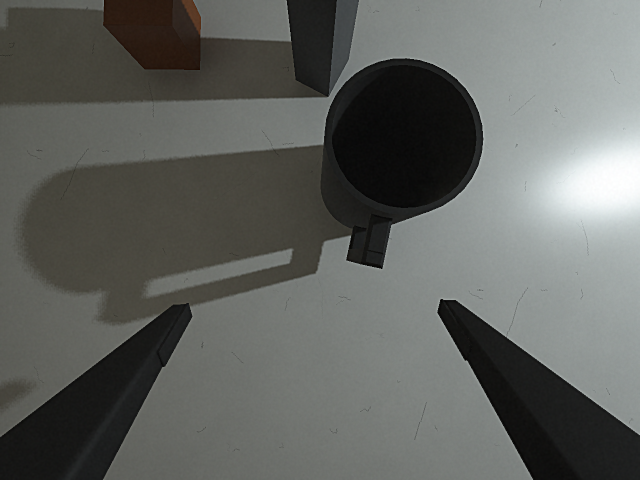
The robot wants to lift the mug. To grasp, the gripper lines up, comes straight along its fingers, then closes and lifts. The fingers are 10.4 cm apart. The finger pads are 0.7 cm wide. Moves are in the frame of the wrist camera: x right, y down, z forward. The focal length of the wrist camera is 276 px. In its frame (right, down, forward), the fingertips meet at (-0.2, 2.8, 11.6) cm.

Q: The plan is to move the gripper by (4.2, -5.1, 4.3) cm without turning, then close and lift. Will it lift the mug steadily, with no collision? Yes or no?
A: Yes
